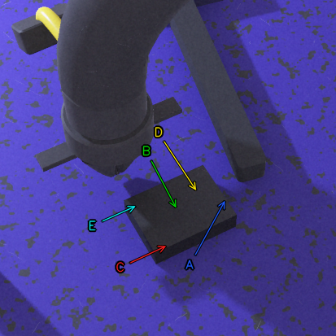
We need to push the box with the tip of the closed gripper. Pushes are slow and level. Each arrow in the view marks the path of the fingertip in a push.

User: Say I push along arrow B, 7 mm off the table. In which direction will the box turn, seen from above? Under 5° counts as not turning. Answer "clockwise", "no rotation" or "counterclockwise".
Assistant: no rotation
